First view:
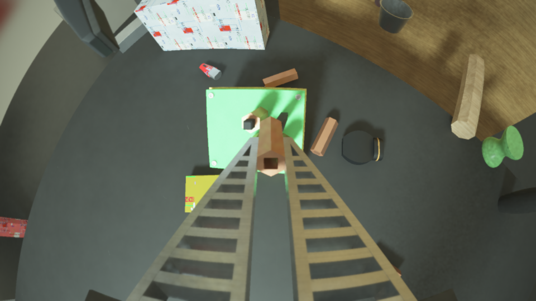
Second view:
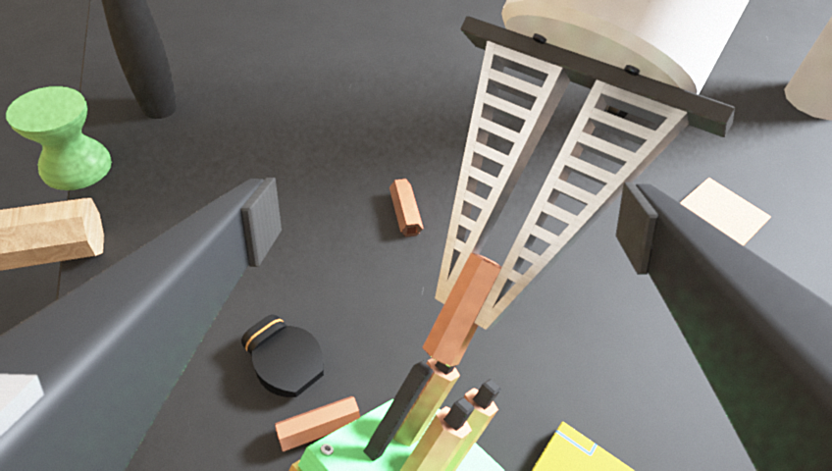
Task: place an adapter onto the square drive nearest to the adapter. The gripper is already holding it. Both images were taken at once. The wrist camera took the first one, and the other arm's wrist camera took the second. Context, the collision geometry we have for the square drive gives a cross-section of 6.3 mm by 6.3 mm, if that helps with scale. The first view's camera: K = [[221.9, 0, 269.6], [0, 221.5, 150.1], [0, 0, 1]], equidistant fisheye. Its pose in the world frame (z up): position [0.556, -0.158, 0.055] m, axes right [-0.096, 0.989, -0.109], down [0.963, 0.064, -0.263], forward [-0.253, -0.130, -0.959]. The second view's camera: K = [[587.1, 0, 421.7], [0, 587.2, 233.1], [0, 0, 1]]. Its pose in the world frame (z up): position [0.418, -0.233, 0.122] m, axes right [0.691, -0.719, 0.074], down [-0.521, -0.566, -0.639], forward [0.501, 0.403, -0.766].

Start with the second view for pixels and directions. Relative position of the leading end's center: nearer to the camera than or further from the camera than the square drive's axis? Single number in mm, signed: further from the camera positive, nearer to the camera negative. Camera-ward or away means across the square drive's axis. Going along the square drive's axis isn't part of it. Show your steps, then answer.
The second view: leading end at [440, 356], square drive at [424, 366]
The first view: leading end at [270, 126], square drive at [278, 127]
Let g be the gap along the axis, d the offset away from the second view's camera, and s the offset to the right in the second view
s ≈ 3.0 mm
In the second view it looks 6.0 mm out along the axis: 0.84 g + 0.54 d = 6.0
In the first view it looks -4.2 mm across the axis (right is positive): 0.69 d - 0.73 s = -4.2
Solving: g = 9.0 mm, d = -2.9 mm
Answer: -2.9
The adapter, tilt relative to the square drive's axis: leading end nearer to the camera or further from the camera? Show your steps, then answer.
If it were straight, the adapter would be seen about 59° from end-on
It's seen about 74° from end-on
Its tail end leans 74 - 59 = 15° further from the camera, so its leading end points nearer to the camera
Answer: Nearer
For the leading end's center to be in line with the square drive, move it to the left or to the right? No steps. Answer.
Left
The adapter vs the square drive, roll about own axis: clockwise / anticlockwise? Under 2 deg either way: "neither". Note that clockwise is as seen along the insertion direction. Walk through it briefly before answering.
Across its leading end, its midline runs from [426, 347] to [454, 366]
Matched to the square drive, that would run from [426, 347] to [454, 366]
So it's rolled about 0°
Answer: neither
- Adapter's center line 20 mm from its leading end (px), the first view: [270, 142]
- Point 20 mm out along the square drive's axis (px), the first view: [274, 134]
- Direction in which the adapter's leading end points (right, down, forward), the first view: [0.00, -0.52, 0.85]
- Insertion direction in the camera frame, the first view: [0.14, -0.31, 0.94]
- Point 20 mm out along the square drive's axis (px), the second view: [448, 326]
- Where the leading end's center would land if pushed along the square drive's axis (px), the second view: [429, 374]
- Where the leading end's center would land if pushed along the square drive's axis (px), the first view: [272, 124]
